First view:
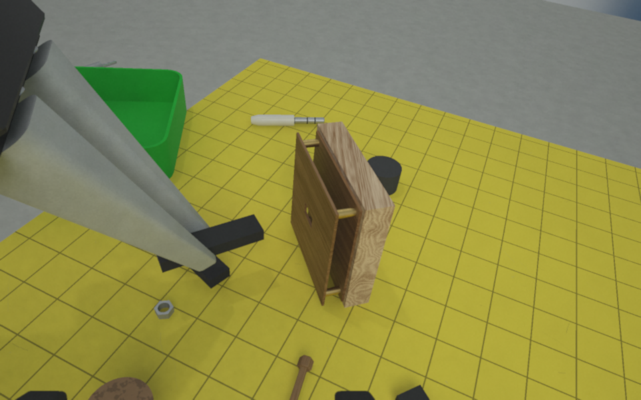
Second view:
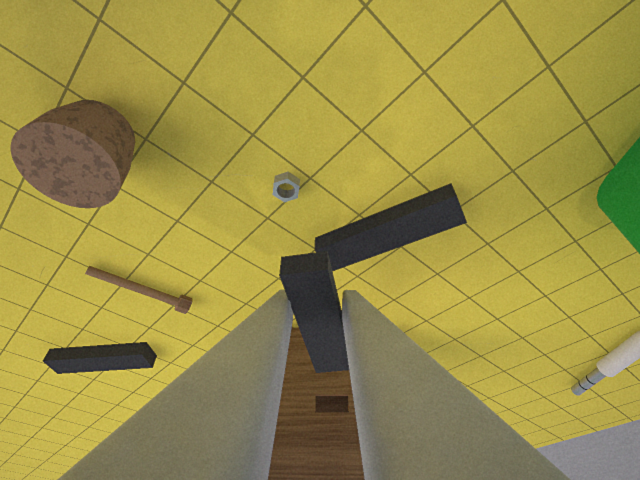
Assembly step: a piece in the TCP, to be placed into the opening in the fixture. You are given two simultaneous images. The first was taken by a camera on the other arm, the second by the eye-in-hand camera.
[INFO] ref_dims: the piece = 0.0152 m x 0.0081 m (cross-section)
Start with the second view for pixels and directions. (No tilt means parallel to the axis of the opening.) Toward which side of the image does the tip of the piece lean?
Right

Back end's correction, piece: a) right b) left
a

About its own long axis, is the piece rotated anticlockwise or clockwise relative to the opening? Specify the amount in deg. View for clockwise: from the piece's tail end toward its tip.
0°

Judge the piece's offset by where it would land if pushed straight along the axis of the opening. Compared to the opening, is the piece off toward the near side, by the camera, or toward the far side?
Toward the far side, 3.1 mm.

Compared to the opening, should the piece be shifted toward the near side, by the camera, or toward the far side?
Toward the near side, 3.1 mm.
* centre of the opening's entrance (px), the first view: (308, 215)
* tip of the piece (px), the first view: (258, 226)
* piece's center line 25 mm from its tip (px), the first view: (219, 239)
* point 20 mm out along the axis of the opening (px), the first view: (276, 220)
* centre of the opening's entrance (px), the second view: (331, 403)
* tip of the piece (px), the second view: (334, 362)
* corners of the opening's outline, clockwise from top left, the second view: (315, 394), (348, 394), (349, 412), (315, 412)
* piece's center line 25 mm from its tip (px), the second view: (323, 327)
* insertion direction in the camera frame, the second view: [-0.01, 0.74, 0.67]
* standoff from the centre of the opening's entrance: 31.2 mm
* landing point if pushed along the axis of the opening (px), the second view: (331, 396)
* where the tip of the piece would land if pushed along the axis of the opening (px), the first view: (307, 218)

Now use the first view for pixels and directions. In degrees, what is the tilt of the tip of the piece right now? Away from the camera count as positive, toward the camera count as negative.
+7°
